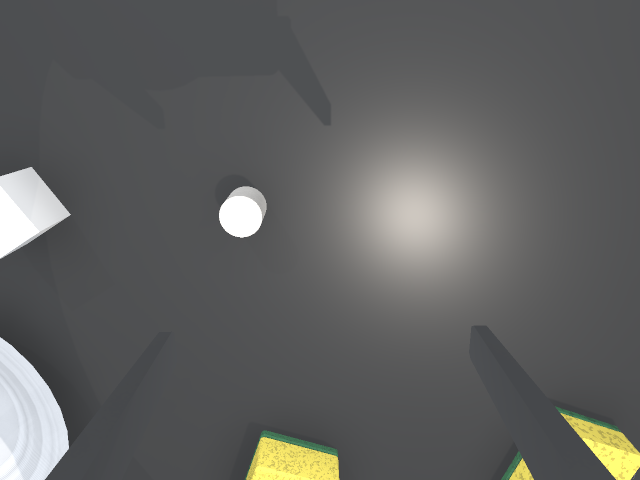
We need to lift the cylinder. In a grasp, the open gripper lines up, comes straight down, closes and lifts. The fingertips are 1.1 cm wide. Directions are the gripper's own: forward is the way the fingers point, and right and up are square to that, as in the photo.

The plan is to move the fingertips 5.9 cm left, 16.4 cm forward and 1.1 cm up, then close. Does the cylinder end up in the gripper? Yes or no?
No
